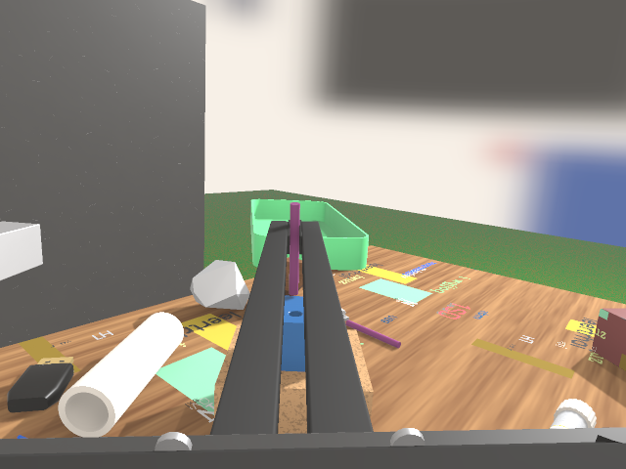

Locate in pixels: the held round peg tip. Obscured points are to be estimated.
(293, 293)
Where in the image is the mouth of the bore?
(295, 313)
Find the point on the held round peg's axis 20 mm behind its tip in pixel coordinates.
(294, 251)
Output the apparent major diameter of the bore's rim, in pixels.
14
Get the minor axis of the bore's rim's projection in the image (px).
5
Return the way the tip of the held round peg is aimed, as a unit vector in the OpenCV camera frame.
[-0.04, 0.93, 0.35]
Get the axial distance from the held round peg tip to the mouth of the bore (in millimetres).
1
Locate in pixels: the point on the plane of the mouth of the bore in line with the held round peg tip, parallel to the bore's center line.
(293, 296)
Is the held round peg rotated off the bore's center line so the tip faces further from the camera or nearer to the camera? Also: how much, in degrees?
8.9° further
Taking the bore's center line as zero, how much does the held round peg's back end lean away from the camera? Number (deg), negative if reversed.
-8.9
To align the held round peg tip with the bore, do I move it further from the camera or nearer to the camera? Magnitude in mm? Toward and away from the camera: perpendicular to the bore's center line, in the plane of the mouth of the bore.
19 mm nearer
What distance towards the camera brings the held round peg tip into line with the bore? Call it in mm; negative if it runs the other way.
+19
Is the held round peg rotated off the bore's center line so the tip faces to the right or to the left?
Right
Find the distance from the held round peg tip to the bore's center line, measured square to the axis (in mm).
19
